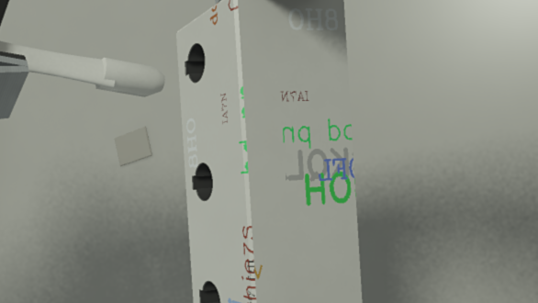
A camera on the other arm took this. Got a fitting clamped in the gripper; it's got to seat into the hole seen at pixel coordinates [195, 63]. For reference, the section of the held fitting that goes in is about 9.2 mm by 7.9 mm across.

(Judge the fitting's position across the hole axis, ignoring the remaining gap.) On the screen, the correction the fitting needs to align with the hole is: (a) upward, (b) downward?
(a) upward
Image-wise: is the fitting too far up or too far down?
Too far down
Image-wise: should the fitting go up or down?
Up
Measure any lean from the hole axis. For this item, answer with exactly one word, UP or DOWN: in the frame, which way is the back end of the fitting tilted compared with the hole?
UP
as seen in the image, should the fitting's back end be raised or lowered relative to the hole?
it should be lowered.
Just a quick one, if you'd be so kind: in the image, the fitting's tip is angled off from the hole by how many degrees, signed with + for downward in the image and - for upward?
+10.1°
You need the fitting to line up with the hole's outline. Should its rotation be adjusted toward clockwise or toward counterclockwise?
It should be adjusted toward clockwise.
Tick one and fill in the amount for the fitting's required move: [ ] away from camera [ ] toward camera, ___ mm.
Toward camera, 19.1 mm
